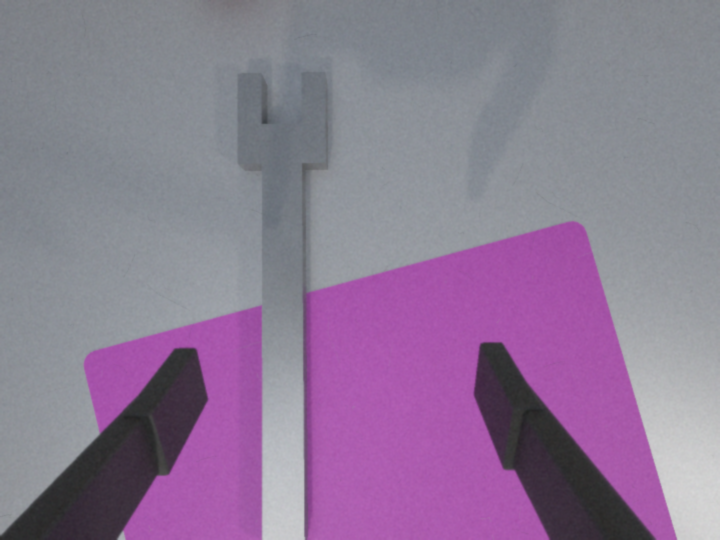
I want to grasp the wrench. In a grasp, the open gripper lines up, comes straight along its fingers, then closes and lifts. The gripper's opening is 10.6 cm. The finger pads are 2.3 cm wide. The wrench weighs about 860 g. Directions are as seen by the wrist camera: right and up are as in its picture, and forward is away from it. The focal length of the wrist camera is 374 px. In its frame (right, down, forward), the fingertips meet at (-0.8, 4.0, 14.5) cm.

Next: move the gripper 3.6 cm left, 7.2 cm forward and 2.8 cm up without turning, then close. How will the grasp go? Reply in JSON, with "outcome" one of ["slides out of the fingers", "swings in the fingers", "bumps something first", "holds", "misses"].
{"outcome": "holds"}

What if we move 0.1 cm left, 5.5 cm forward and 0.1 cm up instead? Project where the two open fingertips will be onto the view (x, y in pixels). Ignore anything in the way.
(244, 344) and (442, 341)

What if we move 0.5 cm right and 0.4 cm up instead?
(215, 363) and (487, 358)

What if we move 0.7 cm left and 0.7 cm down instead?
(184, 392) and (456, 387)

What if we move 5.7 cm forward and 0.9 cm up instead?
(247, 328) and (443, 324)

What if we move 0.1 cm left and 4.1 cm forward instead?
(235, 352) and (447, 348)

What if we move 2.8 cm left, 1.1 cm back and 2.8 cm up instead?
(113, 304) and (408, 298)

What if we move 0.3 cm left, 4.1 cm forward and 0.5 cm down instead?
(231, 362) and (444, 359)
